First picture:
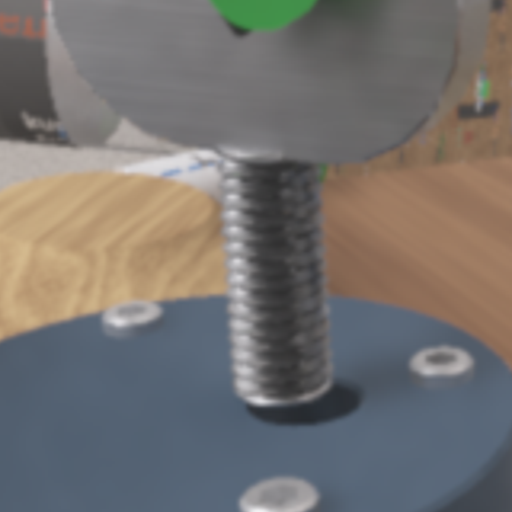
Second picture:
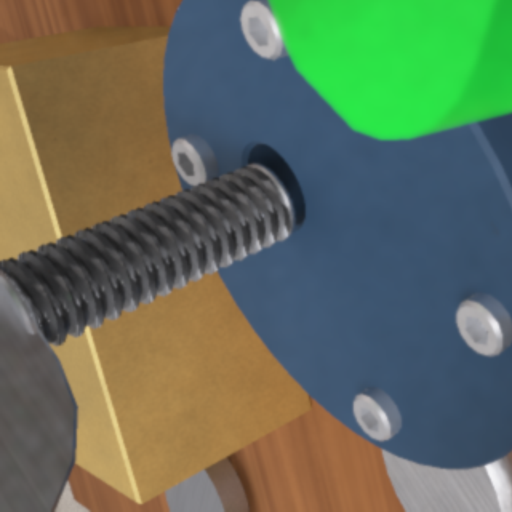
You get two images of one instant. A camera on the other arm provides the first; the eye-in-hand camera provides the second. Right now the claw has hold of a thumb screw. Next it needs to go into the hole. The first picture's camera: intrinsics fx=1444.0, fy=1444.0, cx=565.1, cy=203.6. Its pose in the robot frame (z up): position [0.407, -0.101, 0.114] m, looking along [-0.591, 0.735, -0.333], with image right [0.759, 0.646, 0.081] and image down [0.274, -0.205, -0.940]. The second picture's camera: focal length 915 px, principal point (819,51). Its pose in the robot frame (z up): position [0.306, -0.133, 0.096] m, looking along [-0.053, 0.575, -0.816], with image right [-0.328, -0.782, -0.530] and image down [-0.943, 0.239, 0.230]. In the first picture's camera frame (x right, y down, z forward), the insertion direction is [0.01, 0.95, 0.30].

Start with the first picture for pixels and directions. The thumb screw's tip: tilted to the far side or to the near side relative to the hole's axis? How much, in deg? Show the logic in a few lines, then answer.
If it were straight, the thumb screw would be seen about 66° from end-on
It's seen about 64° from end-on
Its tail end leans 66 - 64 = 2° to the near side, so its tip points to the far side
So: 2 degrees to the far side

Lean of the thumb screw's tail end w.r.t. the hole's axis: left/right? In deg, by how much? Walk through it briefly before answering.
Tip at (283,386)
30 mm back along its center line: (264,97)
If it were straight, that would be at (261,95)
The difference has a component of 2.9 px right
At about 10.86 px/mm, that's 2.9 / 10.86 = 0.3 mm
Its tail end leans asin(0.3 / 30) = 1° that way, so its tip points left
So: 1 degree right
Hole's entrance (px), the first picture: (306,400)
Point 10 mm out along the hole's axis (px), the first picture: (299,307)
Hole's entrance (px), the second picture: (273,187)
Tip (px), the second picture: (270,200)
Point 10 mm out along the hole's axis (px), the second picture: (186,226)
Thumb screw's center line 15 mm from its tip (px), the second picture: (130,260)
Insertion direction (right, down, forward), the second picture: [0.47, -0.31, 0.83]
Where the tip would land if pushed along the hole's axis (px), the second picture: (284,194)
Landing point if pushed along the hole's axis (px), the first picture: (285,402)
